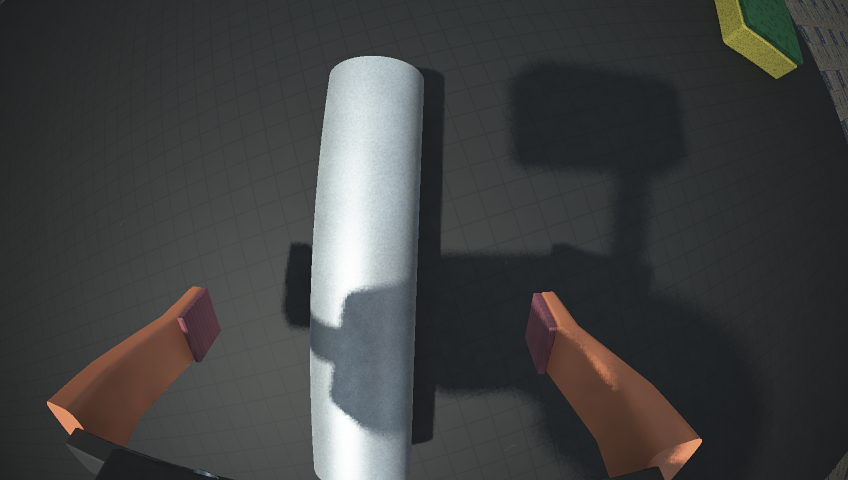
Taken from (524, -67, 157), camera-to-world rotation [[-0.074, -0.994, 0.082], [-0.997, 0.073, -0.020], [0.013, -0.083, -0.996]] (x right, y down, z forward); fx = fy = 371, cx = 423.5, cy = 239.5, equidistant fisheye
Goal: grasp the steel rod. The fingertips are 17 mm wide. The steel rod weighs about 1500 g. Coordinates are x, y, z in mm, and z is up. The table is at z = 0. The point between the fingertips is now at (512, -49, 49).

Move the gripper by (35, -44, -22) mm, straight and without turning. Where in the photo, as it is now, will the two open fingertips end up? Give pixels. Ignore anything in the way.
(348, 202) and (607, 205)

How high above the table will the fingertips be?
26 mm

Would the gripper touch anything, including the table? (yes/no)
yes
